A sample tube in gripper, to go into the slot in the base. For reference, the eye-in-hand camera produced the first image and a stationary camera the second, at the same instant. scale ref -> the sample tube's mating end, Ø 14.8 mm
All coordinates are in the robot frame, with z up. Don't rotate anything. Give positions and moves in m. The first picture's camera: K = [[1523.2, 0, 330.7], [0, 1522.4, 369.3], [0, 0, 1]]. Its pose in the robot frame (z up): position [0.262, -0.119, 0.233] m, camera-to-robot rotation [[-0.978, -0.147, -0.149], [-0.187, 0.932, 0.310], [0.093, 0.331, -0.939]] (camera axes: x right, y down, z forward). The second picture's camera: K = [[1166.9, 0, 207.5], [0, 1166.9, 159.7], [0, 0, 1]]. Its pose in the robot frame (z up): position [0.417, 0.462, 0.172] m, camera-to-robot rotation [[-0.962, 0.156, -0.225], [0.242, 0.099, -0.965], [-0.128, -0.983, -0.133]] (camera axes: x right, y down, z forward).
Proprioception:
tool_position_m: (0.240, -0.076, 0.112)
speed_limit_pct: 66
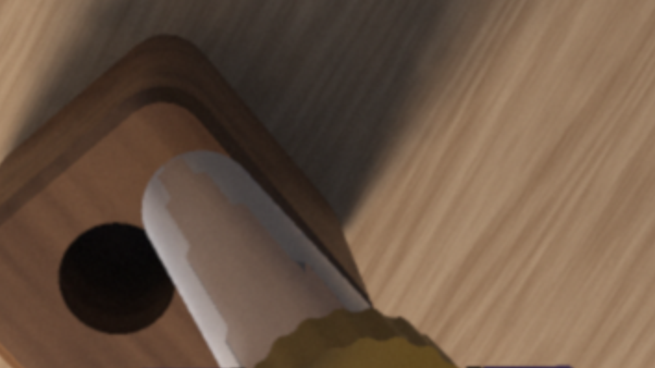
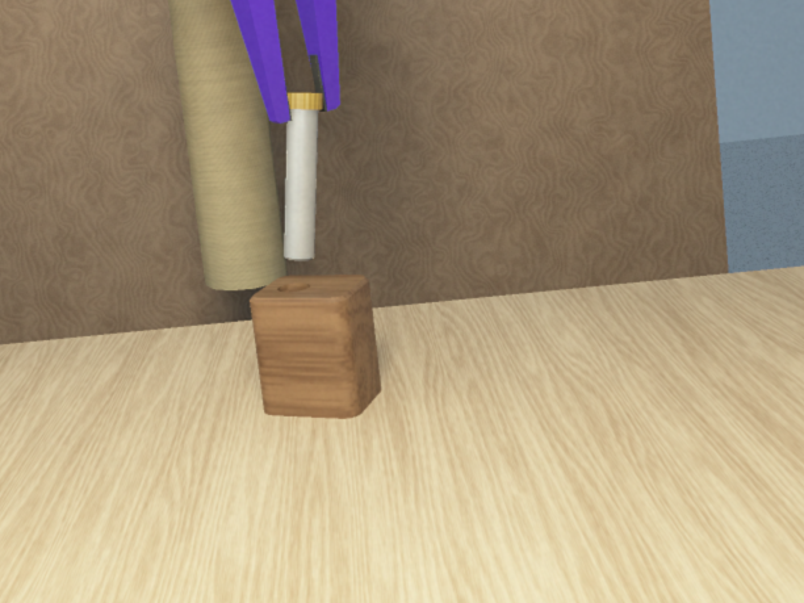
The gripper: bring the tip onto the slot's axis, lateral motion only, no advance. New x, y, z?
(0.249, -0.062, 0.112)
